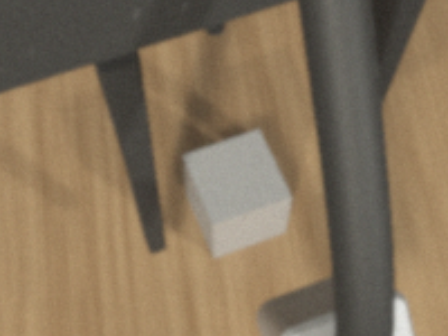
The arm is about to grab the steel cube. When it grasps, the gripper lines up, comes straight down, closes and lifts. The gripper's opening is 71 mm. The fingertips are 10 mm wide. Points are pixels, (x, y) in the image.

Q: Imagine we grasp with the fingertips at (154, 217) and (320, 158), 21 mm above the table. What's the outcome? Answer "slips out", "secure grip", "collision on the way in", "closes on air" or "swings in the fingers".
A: secure grip
